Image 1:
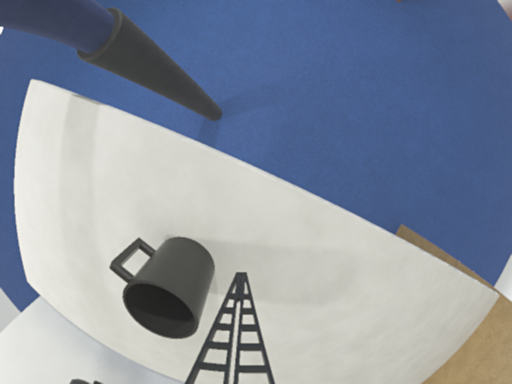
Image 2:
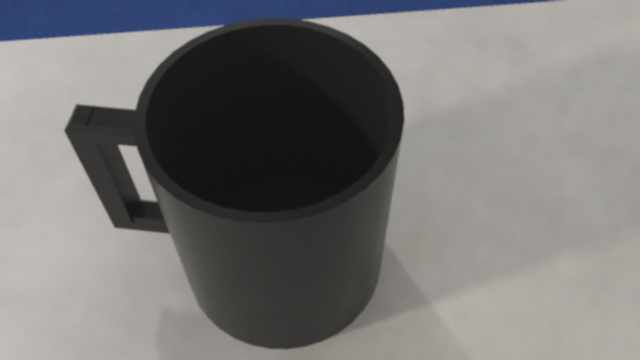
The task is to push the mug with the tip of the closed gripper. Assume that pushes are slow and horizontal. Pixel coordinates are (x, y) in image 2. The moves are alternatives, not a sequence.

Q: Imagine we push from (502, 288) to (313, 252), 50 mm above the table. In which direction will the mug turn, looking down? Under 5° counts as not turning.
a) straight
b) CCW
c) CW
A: c

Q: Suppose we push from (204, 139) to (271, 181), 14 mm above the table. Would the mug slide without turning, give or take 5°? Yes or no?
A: No

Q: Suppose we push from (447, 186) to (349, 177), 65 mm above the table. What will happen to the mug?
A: It slides along with almost no turn.
